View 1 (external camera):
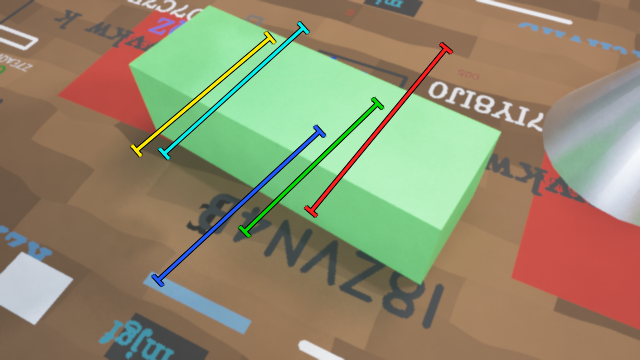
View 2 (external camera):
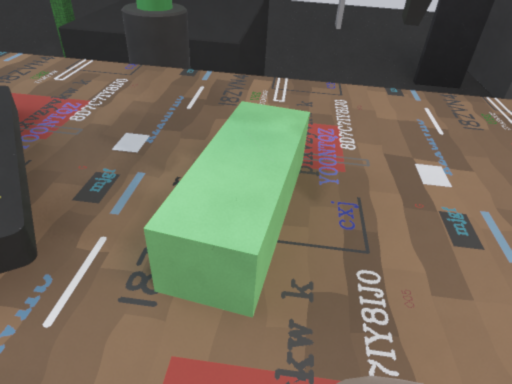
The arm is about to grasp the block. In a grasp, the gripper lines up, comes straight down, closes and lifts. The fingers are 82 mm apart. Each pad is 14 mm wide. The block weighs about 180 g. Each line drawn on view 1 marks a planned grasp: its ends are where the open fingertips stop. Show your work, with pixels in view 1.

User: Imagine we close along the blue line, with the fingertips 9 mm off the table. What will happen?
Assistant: Open fingertips: (157, 280) and (319, 131)
Way in: a finger hits the block at (311, 64).
Answer: A finger hits the block on the way in.
